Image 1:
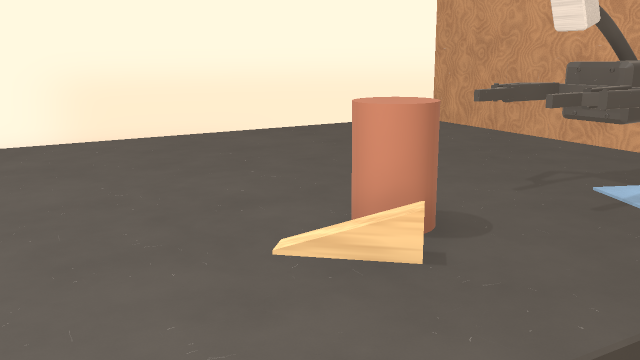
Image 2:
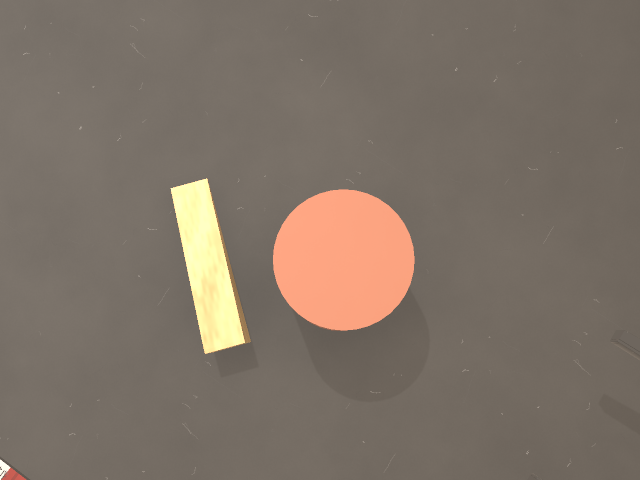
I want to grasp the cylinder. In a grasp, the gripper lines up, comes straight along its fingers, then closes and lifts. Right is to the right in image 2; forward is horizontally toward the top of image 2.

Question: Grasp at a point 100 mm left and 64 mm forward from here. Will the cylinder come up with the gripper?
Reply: Yes.
